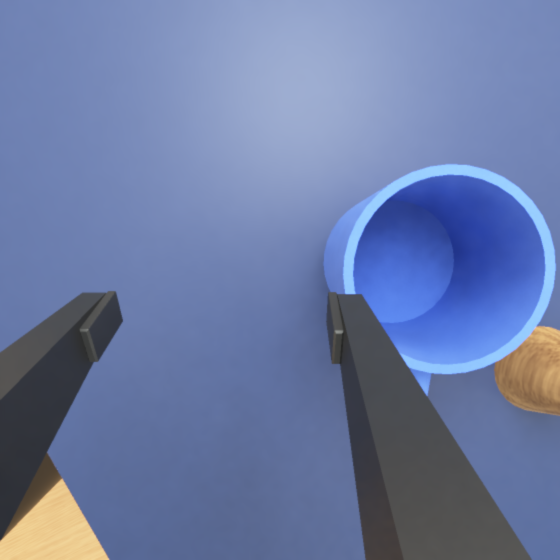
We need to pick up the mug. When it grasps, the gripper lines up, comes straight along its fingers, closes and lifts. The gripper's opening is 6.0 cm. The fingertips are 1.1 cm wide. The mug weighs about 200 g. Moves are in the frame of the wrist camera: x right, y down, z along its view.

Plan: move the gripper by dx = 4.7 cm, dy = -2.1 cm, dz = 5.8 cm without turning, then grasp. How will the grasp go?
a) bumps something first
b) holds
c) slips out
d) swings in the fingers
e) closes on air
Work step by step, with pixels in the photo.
Open fingertips: [280, 249] and [419, 249]
Their height above the table: 5.3 cm
Way in: clear.
The fingers overlap it by 3.6 cm from their tips.
Width at the pads: 0.6 cm
Once gripped, the pads press on it about 15° from head-on.
Weight: about 200 g
Center of mass: [406, 277]
The pads can hold that.
Answer: b
